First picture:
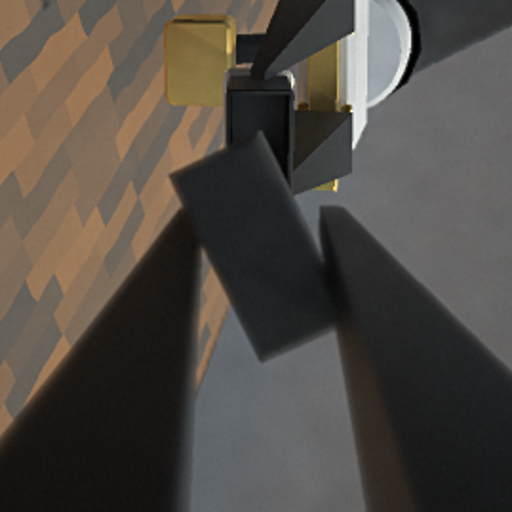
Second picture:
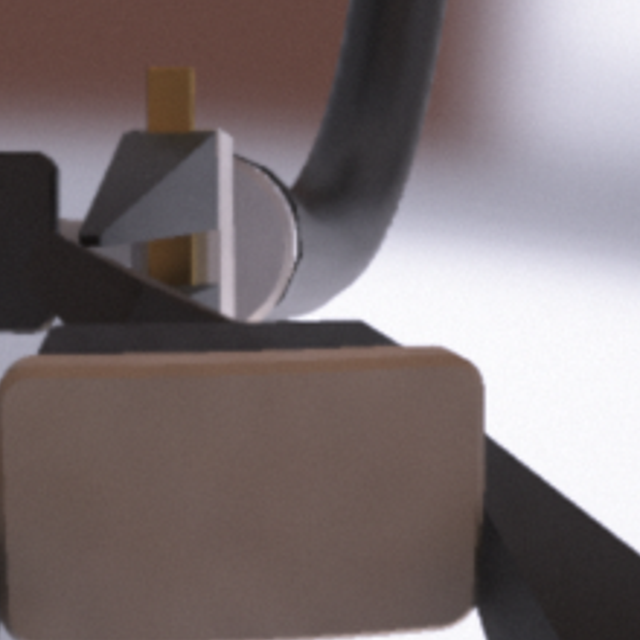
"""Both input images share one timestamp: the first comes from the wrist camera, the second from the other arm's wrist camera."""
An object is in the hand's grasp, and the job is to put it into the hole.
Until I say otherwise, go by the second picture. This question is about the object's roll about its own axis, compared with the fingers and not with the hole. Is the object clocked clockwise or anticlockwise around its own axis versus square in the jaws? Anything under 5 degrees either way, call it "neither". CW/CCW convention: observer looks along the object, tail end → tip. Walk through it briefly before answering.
Across its tip, its midline runs from [191, 394] to [223, 325]
Square in the fingers, that would run from [207, 396] to [207, 322]
So it's rolled about 26° anticlockwise
=> anticlockwise
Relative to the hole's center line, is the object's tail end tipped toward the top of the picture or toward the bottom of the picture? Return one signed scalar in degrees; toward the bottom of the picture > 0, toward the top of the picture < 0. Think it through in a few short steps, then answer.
Tip at [207, 359]
50 mm back along its center line: [122, 303]
If it were straight, that would be at [185, 310]
The difference has a component of 8.0 px toward the top of the picture
At about 6.05 px/mm, that's 8.0 / 6.05 = 1.3 mm
Its tail end leans asin(1.3 / 50) = 1° that way, so its tip points toward the bottom of the picture
=> -1
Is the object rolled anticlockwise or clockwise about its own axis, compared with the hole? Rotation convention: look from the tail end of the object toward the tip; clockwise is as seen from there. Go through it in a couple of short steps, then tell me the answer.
Across its tip, its midline runs from [191, 394] to [223, 325]
Matched to the hole, that would run from [207, 396] to [207, 322]
So it's rolled about 26° anticlockwise
=> anticlockwise
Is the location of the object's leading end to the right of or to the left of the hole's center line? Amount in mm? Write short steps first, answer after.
Tip at [207, 359], hole at [209, 412]
Gap along the axis ≈ 31.4 mm
Pushed straight in, it lands at [231, 413]
Its miss has a component of 21.9 px to the right
Scale that way ≈ 10.52 px/mm
Offset = 21.9 / 10.52 = 2.1 mm
=> 2.1 mm right
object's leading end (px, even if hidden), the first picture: [262, 190]
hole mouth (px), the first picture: [259, 148]
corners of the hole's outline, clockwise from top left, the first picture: [230, 94], [289, 94], [287, 199], [229, 199]
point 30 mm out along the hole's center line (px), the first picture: [262, 179]
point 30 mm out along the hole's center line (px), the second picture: [191, 361]
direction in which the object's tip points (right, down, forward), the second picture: [0.25, -0.06, -0.97]
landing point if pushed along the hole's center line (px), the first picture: [259, 155]
